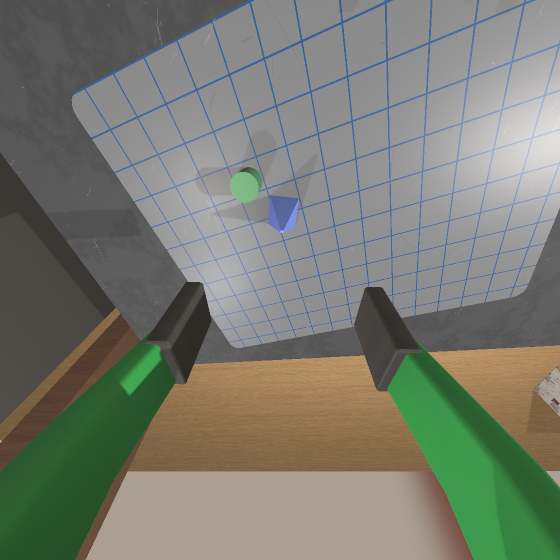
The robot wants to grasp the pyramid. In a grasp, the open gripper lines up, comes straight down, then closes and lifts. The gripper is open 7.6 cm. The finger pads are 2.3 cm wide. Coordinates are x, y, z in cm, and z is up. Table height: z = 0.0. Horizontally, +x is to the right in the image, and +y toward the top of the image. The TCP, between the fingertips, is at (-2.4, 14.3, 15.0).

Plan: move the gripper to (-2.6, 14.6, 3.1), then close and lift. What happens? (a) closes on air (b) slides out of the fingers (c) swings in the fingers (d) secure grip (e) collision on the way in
d

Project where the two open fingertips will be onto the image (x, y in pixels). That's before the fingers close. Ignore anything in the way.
(244, 219) and (323, 221)

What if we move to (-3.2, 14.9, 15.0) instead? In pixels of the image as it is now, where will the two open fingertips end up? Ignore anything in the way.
(189, 294) and (344, 298)

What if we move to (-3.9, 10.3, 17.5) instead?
(179, 392) and (325, 397)

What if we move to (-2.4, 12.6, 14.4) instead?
(217, 318) and (349, 322)

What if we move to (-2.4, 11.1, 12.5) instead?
(228, 314) and (338, 318)

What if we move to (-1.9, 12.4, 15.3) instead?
(222, 333) and (361, 337)

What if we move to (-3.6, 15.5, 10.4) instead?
(209, 242) and (324, 245)

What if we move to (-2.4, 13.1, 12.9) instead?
(222, 295) and (344, 299)

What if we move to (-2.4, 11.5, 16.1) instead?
(212, 355) and (352, 360)
